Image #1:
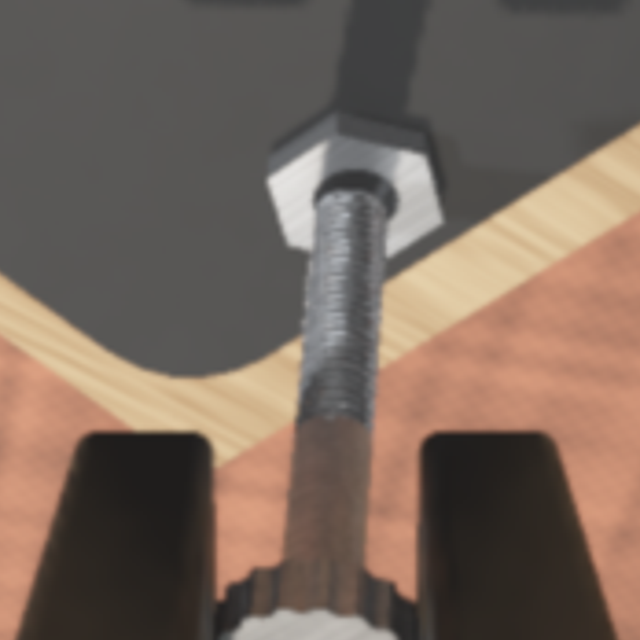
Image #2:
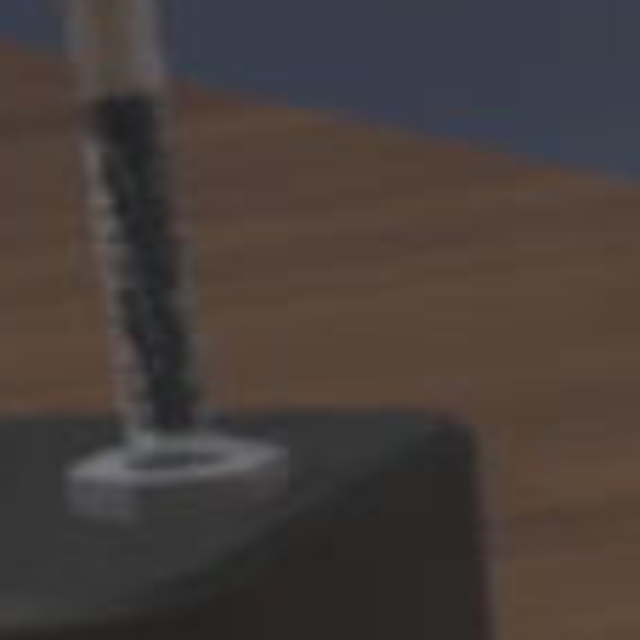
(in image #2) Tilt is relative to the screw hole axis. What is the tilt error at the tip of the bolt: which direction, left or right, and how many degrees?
Right, 3°

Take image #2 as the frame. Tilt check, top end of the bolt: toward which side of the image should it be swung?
Right
